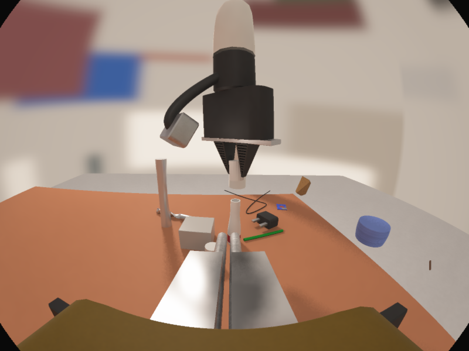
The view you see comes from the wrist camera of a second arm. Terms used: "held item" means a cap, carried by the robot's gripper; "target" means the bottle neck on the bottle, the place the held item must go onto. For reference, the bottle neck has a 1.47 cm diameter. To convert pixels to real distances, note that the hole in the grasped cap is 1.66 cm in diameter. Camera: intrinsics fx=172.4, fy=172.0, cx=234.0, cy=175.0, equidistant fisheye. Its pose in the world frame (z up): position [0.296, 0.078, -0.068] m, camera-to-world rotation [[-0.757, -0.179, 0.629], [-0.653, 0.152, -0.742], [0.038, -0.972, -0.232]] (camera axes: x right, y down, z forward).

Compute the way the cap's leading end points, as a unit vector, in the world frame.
[-0.09, 0.00, -1.00]

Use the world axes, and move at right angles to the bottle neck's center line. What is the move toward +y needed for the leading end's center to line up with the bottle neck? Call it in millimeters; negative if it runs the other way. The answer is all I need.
0

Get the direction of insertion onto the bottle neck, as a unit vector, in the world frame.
[0.00, 0.00, -1.00]

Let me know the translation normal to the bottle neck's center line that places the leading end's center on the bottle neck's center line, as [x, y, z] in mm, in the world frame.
[0.6, -0.2, 0.0]

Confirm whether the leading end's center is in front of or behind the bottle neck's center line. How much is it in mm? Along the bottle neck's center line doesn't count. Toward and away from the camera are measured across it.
Can't tell exactly from this view: probably between 11 mm in front and 7 mm behind. A closer look or another angle would help.

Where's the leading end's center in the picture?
(236, 179)

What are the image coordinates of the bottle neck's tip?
(235, 200)

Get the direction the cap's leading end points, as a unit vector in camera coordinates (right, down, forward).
[0.03, 0.98, 0.17]

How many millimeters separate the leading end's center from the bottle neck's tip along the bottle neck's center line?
32 mm

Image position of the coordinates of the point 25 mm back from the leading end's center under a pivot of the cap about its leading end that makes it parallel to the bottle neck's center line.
(237, 162)
